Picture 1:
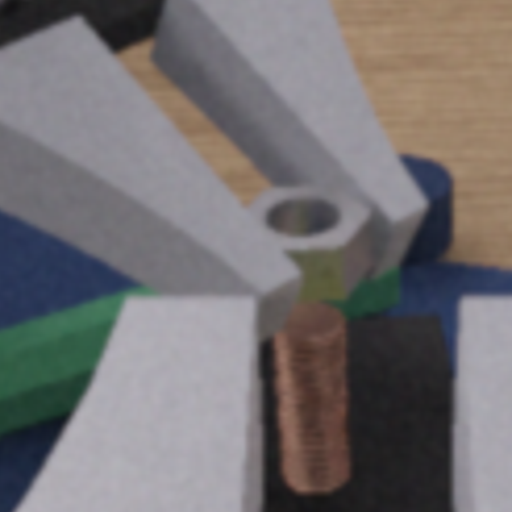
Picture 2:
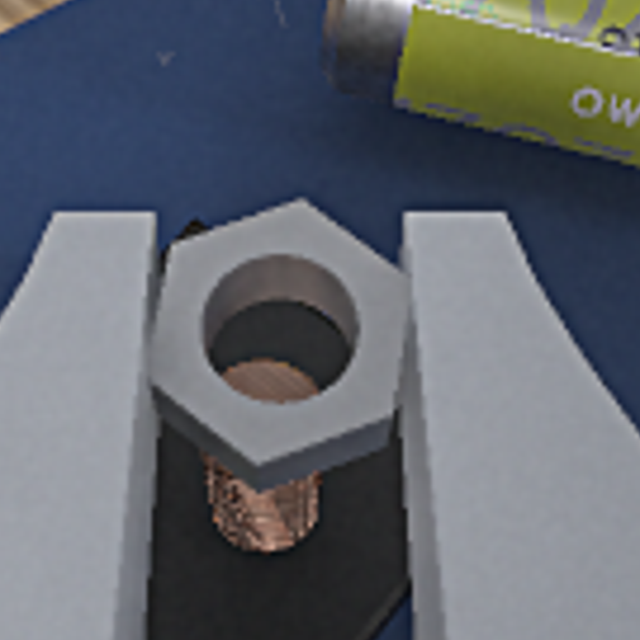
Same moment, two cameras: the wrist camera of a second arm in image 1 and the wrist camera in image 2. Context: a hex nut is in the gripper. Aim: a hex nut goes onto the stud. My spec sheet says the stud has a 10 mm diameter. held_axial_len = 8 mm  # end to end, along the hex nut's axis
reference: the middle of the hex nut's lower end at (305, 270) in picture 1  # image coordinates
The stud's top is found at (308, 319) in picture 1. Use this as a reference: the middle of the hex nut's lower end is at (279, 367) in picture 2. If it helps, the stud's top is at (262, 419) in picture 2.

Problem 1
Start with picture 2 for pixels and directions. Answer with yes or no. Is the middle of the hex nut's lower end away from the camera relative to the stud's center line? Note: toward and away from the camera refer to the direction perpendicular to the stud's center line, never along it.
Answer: yes

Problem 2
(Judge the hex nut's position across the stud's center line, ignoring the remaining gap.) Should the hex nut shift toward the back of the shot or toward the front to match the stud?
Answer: Toward the front

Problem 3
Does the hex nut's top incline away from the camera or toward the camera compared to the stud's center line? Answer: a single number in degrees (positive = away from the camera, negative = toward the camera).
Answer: 0

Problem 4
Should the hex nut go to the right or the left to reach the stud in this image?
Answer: The left

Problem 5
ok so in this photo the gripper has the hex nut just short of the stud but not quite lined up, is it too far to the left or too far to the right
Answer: too far to the right

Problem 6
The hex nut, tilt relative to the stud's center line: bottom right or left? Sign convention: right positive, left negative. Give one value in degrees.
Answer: 0
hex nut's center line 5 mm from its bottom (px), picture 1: (303, 239)
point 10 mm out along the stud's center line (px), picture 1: (306, 259)
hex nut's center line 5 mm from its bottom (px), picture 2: (279, 344)
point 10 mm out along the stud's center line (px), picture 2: (261, 380)
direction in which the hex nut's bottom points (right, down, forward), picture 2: [0.00, 0.35, 0.94]
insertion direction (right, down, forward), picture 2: [0.00, 0.35, 0.94]
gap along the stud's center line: 9.3 mm
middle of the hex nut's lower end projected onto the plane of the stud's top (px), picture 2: (279, 404)
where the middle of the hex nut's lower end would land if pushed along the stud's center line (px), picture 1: (307, 327)
